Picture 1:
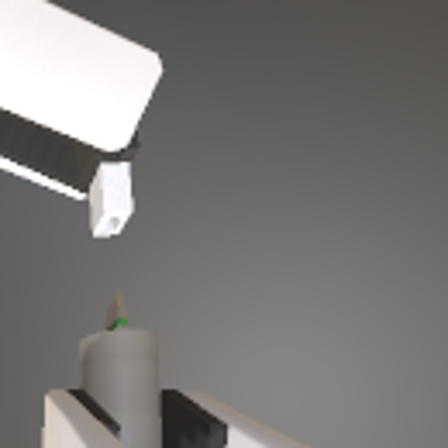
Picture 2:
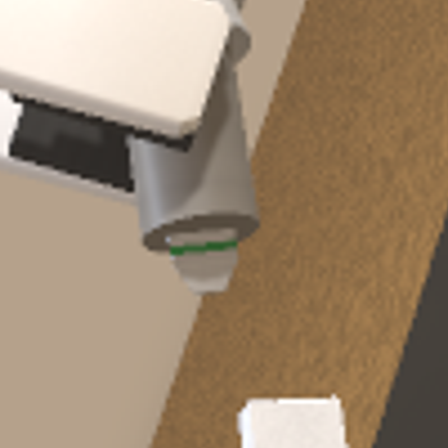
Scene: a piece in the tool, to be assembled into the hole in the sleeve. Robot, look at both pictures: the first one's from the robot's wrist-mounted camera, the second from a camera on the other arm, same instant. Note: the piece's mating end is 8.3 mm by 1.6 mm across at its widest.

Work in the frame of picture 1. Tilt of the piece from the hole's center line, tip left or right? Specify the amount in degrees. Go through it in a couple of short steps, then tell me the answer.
Tip at [115, 293]
20 mm back along its center line: [120, 416]
If it were straight, that would be at [125, 416]
The difference has a component of 4.9 px left
At about 6.62 px/mm, that's 4.9 / 6.62 = 0.7 mm
Its back end leans asin(0.7 / 20) = 2° that way, so its tip points right
Answer: 2 degrees right
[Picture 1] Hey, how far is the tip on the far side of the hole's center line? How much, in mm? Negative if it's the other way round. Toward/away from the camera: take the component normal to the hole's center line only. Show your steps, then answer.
Picture 1: tip at [115, 293], hole at [112, 225]
Picture 2: tip at [208, 292], hole at [288, 404]
Let g be the gap along the axis, d the offset away from picture 1's camera, and s the offset to the right in picture 1
s ≈ -0.3 mm
In picture 1 it looks 10.8 mm out along the axis: 0.95 g + 0.3 d = 10.8
In picture 2 it looks -7.8 mm across the axis (right is positive): 0.86 d - 0.51 s = -7.8
Solving: g = 14.3 mm, d = -9.2 mm
Answer: -9.2
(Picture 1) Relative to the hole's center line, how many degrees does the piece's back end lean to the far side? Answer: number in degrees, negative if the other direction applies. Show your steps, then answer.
If it were straight, the piece would be seen about 76° from end-on
It's seen about 73° from end-on
Its back end leans 76 - 73 = 3° to the near side, so its tip points to the far side
Answer: -3
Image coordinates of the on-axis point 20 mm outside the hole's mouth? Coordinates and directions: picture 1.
[121, 339]
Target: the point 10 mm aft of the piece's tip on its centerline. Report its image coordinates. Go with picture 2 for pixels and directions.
[198, 218]
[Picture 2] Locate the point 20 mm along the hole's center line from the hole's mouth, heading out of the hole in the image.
[269, 256]
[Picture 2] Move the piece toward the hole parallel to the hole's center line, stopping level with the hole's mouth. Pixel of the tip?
[221, 401]
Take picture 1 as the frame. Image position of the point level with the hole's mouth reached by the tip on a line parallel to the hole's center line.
[109, 208]
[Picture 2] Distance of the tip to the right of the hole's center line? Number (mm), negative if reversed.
-7.9
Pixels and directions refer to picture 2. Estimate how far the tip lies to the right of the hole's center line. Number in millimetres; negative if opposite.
-7.9
